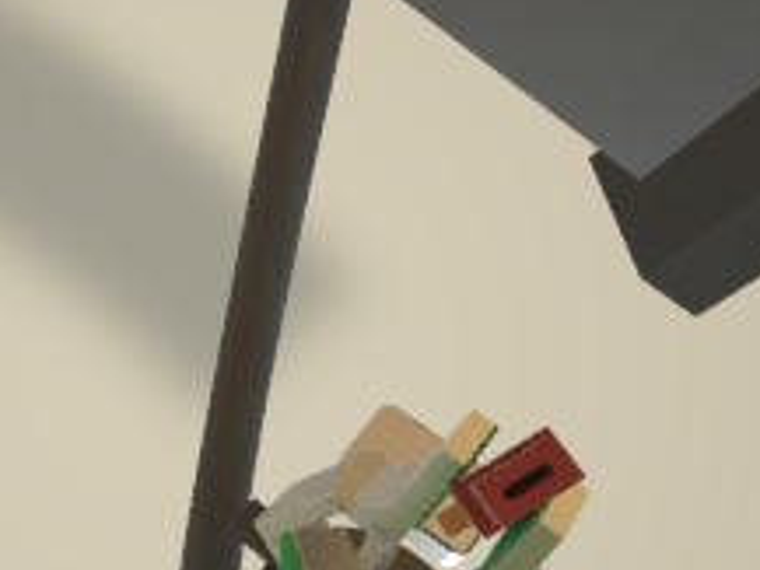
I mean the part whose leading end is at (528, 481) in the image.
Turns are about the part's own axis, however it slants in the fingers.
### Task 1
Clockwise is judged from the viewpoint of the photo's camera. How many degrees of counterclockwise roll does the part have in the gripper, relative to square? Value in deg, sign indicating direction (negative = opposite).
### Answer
-18
